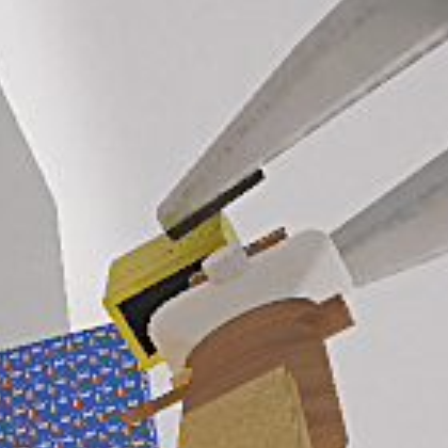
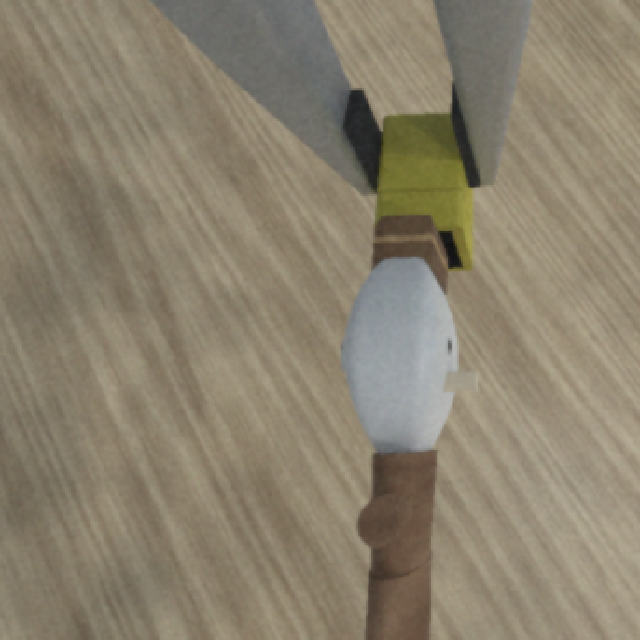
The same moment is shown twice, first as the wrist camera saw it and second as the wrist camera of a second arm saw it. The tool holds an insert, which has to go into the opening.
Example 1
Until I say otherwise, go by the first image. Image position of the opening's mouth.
[181, 304]
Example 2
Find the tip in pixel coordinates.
[248, 269]
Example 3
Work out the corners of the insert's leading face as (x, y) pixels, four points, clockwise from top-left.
[197, 271], [278, 228], [299, 267], [218, 309]
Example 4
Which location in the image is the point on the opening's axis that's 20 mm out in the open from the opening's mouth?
[181, 343]
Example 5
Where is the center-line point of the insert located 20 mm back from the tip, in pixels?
[249, 308]
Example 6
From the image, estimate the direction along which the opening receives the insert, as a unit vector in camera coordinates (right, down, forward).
[0.00, -0.43, 0.90]
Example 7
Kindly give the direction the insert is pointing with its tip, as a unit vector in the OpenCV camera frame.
[0.03, -0.45, 0.89]
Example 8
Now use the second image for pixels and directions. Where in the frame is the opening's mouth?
[428, 252]
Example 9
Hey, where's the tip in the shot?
[414, 232]
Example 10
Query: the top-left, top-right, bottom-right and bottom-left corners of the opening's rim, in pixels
[386, 233], [451, 230], [463, 267], [408, 270]
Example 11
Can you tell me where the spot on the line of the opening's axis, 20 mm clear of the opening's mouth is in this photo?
[424, 360]
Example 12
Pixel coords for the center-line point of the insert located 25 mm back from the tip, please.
[408, 389]
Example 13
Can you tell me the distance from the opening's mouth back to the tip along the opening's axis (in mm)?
1.2
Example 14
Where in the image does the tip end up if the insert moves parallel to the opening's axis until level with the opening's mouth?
[415, 225]
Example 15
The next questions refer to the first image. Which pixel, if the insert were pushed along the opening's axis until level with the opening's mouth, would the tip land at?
[247, 267]
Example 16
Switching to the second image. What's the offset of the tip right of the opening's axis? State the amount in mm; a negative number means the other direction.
-2.5
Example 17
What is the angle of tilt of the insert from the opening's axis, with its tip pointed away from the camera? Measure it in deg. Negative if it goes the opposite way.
-2
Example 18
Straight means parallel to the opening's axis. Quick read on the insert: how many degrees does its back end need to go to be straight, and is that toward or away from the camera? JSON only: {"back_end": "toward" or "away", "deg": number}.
{"back_end": "toward", "deg": 2}
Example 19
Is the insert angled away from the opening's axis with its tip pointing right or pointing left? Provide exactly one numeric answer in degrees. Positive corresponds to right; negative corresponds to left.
0
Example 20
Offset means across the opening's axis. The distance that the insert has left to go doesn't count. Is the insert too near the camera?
Yes
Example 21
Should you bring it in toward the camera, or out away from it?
Out away from it
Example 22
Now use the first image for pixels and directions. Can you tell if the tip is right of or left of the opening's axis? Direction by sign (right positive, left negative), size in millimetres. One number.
11.8
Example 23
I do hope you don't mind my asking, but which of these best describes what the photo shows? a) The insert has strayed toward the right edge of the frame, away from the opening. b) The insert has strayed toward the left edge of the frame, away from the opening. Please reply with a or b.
a
